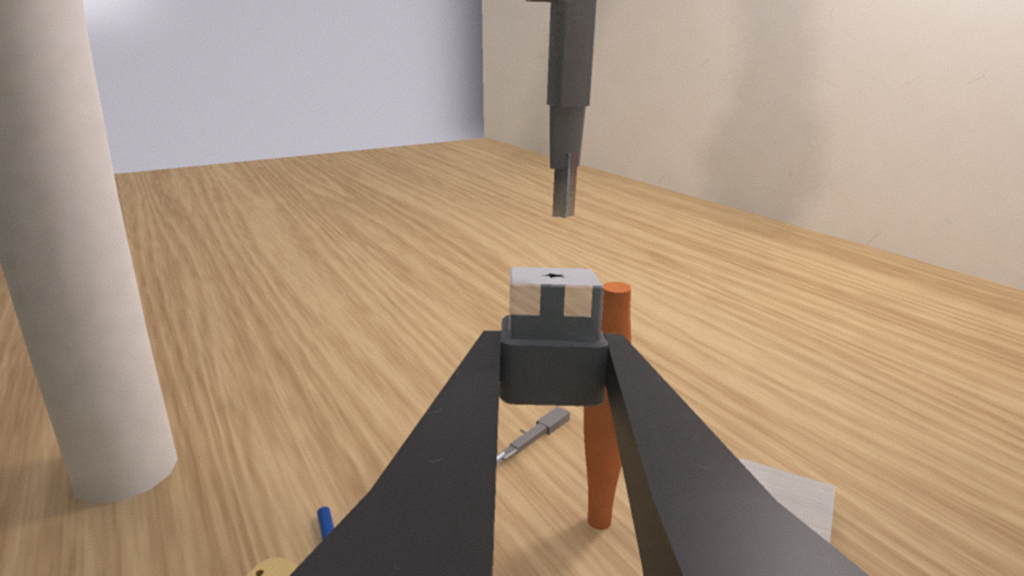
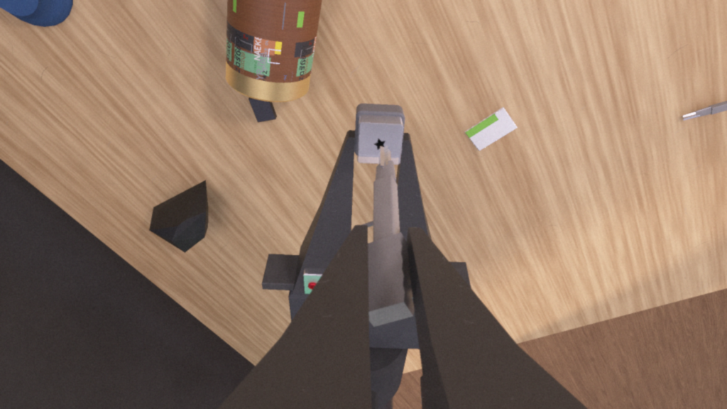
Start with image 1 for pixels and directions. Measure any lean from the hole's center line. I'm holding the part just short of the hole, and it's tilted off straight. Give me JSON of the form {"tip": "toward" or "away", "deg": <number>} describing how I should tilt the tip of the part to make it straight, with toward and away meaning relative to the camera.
{"tip": "toward", "deg": 11.3}

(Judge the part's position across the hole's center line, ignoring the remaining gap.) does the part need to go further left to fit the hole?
yes

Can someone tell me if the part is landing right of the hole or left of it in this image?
It's landing right of it.

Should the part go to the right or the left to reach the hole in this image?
The left

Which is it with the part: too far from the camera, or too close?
Too far from the camera, 2.3 mm.

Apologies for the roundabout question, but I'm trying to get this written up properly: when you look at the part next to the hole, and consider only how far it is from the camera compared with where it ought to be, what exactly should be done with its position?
Move it closer to the camera

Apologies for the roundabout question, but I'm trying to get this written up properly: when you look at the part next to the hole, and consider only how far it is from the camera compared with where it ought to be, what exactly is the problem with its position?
It's too far from the camera
